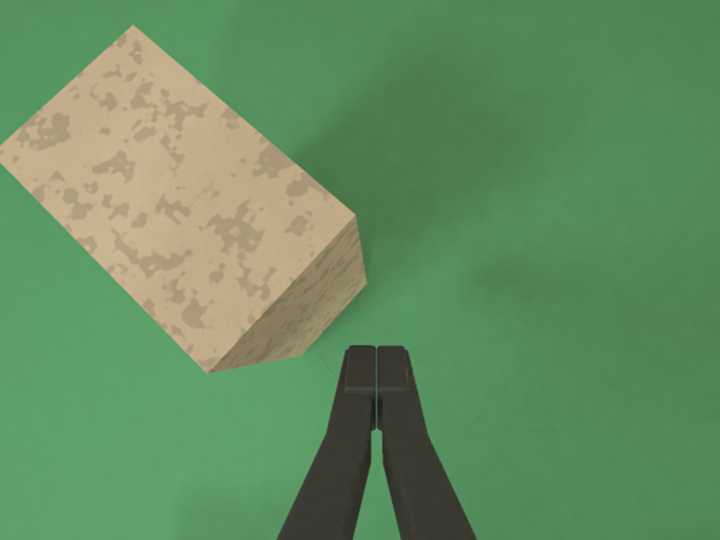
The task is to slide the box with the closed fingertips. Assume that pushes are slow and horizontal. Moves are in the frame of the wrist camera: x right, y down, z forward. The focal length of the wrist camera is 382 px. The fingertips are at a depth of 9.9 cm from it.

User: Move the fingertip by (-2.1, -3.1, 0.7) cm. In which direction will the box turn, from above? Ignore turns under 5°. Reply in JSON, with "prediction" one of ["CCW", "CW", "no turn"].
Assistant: {"prediction": "CCW"}
